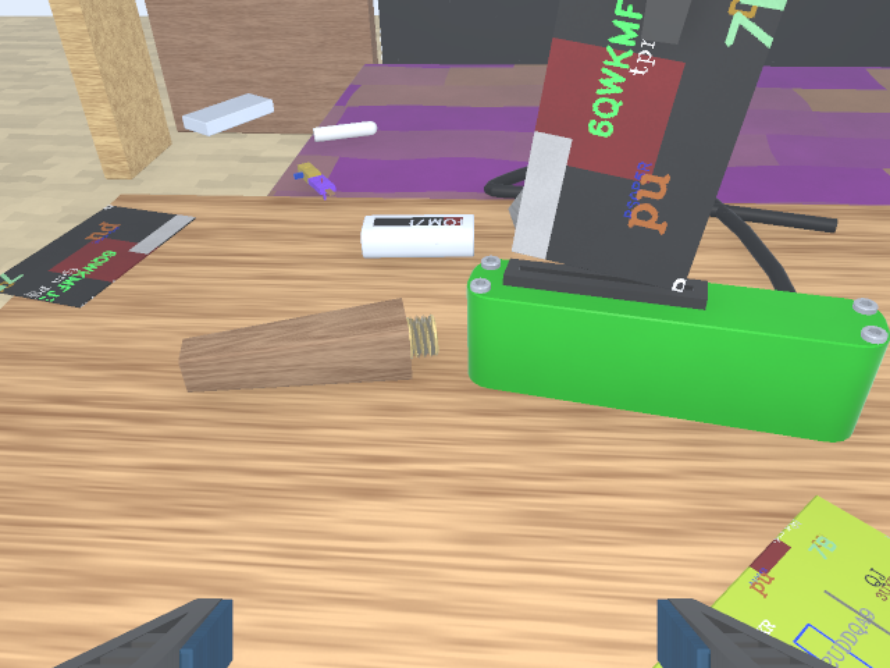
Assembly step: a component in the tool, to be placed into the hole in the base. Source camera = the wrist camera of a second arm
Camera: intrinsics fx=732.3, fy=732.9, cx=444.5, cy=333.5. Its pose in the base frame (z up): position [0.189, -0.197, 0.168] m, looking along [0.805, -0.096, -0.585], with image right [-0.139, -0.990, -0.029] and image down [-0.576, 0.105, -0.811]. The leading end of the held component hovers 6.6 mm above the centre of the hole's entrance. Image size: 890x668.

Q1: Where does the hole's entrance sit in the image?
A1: (603, 277)

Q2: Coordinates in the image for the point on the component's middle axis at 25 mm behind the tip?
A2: (615, 197)

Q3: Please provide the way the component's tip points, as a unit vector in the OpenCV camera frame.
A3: [-0.12, 0.81, 0.58]

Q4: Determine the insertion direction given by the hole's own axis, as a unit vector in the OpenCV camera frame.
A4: [0.03, 0.81, 0.58]

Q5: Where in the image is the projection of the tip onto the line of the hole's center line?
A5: (605, 260)

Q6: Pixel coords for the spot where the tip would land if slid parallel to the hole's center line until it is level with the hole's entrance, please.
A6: (593, 288)

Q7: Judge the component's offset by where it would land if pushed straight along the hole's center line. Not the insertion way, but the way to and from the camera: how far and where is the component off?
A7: 7.4 mm too close to the camera

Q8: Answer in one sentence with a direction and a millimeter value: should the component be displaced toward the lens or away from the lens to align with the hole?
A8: It should be displaced 7.4 mm away from the lens.

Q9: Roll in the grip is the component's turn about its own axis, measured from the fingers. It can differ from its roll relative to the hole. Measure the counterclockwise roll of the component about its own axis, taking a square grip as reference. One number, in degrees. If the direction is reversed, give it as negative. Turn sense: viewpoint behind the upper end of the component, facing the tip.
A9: 0

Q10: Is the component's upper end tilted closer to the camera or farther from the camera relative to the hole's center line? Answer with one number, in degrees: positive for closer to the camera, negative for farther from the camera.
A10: -2

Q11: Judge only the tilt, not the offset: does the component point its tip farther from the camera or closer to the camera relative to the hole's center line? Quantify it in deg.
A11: 2° closer

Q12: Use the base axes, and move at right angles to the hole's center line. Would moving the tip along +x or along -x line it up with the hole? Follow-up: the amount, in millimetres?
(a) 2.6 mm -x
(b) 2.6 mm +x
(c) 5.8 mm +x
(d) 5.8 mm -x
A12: c

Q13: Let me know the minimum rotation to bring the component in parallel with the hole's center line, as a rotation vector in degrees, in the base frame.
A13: [-8, 1, 0]

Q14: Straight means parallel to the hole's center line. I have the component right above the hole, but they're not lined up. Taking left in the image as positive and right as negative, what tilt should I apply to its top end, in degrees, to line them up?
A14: 8°

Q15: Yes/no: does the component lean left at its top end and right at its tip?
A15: no

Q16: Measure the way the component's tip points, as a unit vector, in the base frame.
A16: [0.01, 0.15, -0.99]
